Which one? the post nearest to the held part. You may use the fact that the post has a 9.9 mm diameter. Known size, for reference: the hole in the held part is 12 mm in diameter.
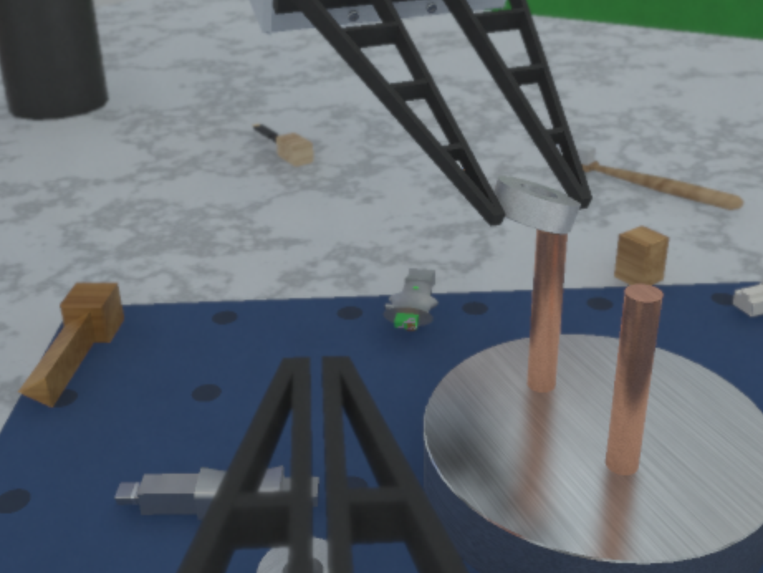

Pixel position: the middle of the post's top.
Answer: (552, 228)

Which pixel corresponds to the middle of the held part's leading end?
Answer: (529, 218)

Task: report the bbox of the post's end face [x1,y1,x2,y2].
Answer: [536, 222, 568, 235]

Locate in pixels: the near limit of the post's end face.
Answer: (552, 235)

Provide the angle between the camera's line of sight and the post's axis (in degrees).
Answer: 65

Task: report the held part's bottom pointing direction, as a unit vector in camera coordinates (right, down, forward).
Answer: [-0.28, 0.92, 0.27]

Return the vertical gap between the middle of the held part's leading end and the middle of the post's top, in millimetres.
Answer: 5.4

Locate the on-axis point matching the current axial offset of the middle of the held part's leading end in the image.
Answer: (553, 213)

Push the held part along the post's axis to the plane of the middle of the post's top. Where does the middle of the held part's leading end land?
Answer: (528, 233)

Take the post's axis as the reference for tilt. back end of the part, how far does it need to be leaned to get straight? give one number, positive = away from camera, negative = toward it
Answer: -14°

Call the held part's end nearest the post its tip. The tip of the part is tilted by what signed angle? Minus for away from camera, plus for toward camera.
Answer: +14°

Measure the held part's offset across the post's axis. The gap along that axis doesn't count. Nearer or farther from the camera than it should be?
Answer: nearer

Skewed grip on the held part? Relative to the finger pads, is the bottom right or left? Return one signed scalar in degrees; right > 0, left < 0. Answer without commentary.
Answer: -20

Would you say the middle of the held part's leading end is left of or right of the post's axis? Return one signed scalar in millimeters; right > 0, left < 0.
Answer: -7.2

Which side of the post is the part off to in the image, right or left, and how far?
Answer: Left, 7.2 mm

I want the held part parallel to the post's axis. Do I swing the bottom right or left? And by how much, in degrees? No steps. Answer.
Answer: 16 degrees right

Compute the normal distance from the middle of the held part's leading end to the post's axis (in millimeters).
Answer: 8.7
